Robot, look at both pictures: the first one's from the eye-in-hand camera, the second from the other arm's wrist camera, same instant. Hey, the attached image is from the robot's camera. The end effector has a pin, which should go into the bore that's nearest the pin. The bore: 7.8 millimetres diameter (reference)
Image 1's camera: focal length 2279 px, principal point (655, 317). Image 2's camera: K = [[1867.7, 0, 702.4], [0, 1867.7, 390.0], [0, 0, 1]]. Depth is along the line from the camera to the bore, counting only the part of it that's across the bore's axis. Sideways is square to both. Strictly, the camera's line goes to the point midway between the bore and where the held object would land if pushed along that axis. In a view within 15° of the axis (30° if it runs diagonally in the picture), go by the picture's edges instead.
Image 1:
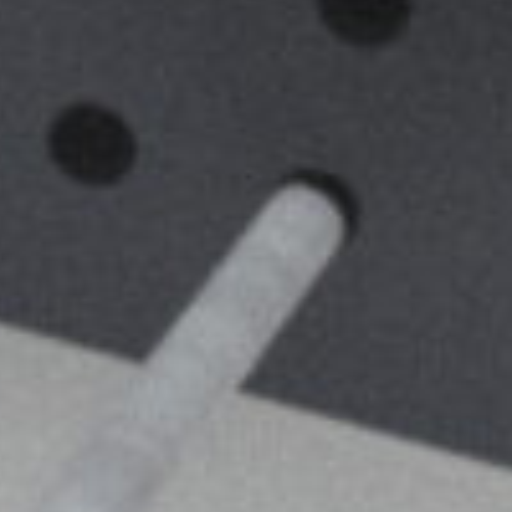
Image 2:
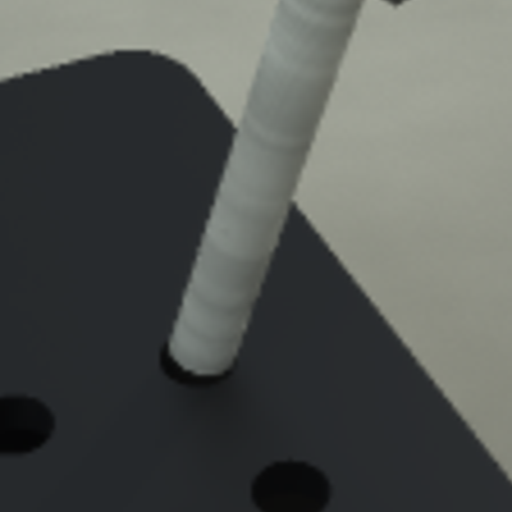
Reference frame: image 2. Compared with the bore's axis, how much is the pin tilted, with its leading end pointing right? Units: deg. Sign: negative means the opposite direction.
-11

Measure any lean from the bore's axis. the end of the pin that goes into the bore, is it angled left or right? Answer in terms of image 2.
left

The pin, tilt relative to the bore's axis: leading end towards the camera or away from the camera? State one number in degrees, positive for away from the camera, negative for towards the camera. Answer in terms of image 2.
3

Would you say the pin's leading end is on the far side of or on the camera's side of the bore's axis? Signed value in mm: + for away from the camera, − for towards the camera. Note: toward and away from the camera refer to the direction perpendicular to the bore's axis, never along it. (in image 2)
-0.3
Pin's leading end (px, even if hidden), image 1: (307, 218)
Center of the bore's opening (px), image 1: (315, 210)
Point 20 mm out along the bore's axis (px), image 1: (260, 322)
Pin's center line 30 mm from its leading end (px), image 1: (154, 426)
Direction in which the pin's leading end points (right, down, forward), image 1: [0.26, -0.55, 0.79]
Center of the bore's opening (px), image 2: (198, 358)
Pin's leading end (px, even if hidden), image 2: (201, 351)
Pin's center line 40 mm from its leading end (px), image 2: (296, 74)
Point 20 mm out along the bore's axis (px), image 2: (198, 219)
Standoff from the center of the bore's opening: 1.4 mm
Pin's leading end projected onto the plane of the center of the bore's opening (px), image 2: (201, 360)
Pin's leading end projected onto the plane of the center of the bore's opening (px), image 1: (310, 211)
